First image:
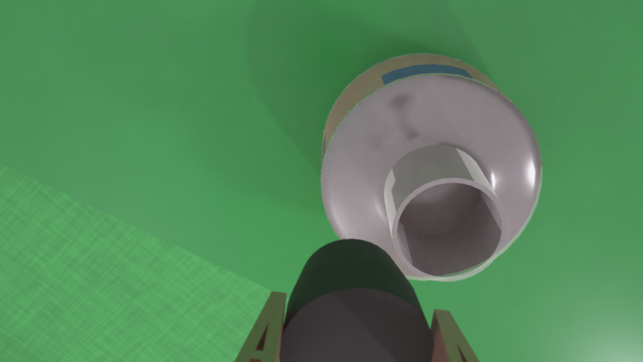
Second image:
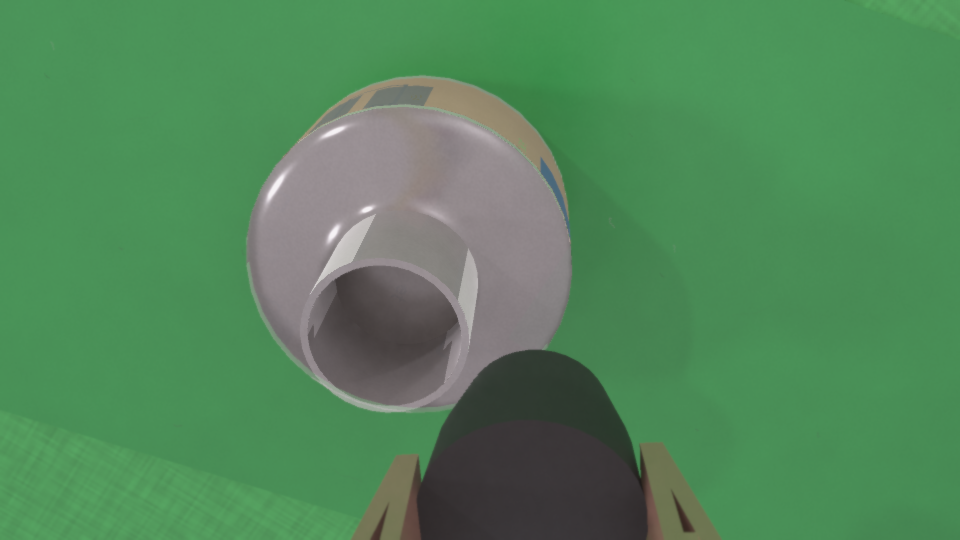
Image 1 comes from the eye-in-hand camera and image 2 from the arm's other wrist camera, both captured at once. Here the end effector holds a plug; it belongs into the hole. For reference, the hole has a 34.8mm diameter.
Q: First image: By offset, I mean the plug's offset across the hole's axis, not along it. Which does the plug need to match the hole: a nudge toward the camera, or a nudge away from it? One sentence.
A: It needs a nudge away from the camera.
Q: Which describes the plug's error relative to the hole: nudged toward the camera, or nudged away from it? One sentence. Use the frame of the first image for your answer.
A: It's nudged toward the camera.
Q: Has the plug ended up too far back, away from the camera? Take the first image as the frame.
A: No
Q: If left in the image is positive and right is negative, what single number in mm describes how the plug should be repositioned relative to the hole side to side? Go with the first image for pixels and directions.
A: -32.6 mm
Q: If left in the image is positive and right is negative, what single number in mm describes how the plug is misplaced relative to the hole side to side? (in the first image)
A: +32.6 mm
